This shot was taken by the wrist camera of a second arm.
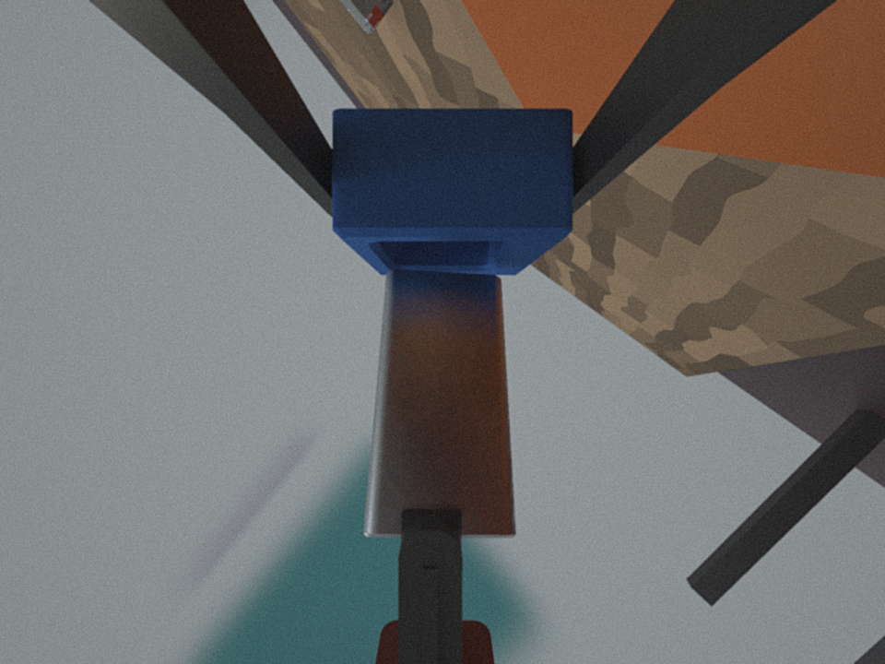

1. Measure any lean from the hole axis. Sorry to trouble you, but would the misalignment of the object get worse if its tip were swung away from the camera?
Yes

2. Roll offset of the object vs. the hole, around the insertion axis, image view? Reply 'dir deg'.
cw 4

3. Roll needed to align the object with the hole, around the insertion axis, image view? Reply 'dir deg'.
ccw 4

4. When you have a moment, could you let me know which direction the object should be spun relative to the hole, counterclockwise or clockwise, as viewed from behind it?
Counterclockwise

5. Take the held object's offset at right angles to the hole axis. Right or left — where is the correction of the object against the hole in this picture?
Right

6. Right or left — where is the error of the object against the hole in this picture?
Left

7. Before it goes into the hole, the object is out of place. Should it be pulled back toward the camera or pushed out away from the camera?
Pulled back

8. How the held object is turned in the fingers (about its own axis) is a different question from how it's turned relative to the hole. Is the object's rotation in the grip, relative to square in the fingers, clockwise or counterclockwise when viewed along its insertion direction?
Clockwise

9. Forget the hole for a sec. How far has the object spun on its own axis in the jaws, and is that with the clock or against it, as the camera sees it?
4 degrees with the clock
